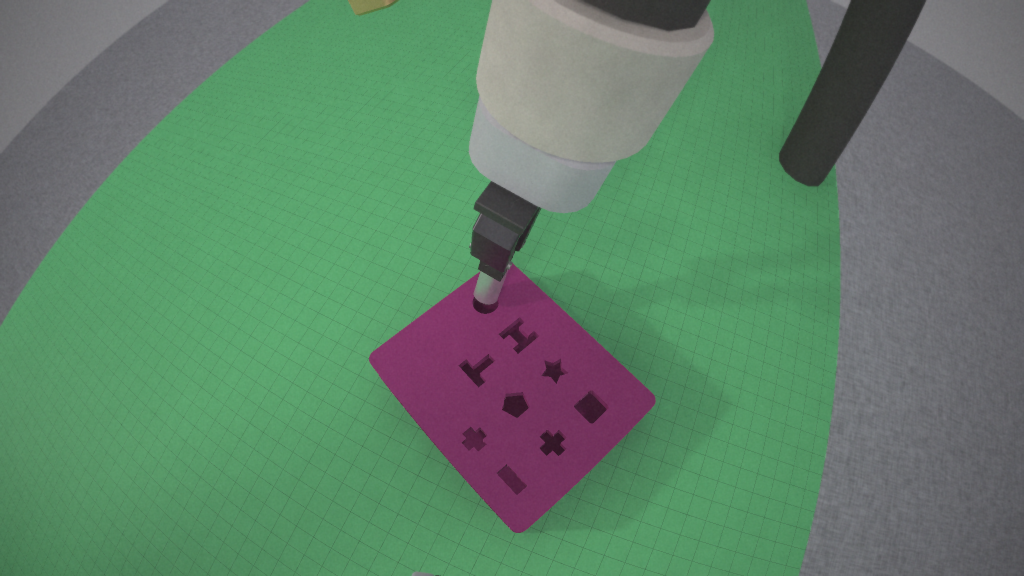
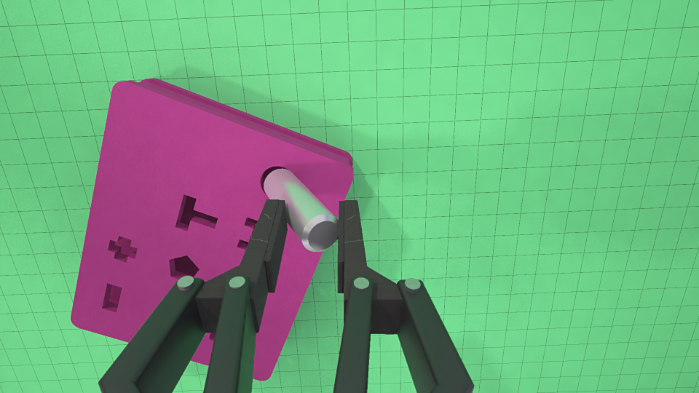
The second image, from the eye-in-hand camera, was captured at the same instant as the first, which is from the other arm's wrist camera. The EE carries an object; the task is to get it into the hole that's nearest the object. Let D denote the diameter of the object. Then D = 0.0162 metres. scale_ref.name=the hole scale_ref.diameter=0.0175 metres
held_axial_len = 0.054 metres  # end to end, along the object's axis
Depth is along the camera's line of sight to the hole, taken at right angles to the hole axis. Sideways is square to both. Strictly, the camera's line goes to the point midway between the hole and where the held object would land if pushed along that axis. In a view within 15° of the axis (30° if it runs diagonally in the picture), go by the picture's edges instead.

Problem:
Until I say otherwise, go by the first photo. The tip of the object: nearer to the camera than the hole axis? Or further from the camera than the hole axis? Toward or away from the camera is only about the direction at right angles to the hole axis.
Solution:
further
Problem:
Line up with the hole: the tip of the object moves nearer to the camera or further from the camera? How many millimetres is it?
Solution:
1.4 mm nearer
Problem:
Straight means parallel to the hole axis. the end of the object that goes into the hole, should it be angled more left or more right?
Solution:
right
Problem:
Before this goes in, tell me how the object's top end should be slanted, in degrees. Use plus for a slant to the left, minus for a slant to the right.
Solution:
+19°
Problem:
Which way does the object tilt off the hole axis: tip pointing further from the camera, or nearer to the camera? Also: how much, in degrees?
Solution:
20 degrees nearer
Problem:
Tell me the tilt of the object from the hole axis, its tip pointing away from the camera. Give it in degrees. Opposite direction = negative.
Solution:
-20
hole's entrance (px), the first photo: [485, 302]
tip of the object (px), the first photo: [484, 298]
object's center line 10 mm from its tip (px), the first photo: [488, 286]
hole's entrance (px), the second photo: [278, 183]
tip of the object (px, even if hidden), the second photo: [279, 182]
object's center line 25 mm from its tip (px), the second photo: [296, 204]
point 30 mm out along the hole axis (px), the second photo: [266, 205]
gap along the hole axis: 3.0 mm
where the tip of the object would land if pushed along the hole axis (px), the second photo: [280, 181]
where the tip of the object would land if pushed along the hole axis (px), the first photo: [485, 300]
